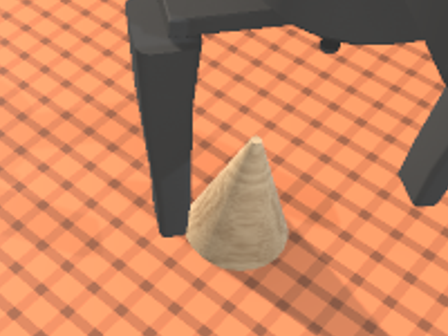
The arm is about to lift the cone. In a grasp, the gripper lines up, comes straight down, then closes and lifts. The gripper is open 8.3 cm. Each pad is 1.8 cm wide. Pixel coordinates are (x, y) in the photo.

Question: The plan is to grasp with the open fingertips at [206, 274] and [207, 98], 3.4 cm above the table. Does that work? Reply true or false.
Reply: false
